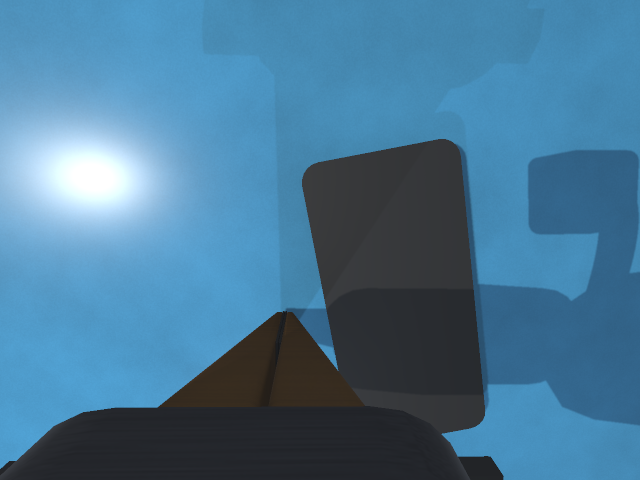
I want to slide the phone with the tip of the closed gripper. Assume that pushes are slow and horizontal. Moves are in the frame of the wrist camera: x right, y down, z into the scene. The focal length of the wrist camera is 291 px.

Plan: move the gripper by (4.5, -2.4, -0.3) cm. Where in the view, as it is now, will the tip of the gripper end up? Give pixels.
(375, 278)

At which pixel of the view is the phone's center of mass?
(398, 304)

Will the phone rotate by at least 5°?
Yes.
